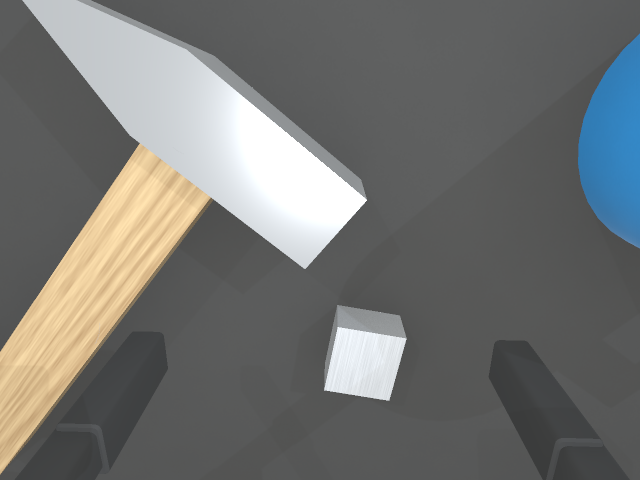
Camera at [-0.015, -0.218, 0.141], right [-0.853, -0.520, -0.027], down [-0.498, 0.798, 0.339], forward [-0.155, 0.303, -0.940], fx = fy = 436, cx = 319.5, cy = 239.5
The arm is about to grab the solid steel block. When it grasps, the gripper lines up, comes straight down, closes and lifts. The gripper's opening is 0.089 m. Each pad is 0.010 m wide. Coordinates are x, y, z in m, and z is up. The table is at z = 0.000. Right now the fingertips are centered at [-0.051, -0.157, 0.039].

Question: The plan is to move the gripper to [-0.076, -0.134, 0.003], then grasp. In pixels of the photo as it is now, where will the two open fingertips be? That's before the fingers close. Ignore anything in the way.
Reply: [236, 370] and [472, 377]

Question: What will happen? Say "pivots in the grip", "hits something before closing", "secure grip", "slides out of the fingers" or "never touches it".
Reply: secure grip

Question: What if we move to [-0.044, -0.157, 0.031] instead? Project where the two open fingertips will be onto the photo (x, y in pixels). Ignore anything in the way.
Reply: [157, 325] and [464, 332]

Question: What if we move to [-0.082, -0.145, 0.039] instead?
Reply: [246, 431] and [549, 440]

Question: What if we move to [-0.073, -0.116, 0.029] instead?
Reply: [186, 454] and [454, 462]

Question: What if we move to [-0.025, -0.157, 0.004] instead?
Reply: [136, 258] and [396, 263]

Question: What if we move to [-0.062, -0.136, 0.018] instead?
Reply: [192, 375] and [456, 382]
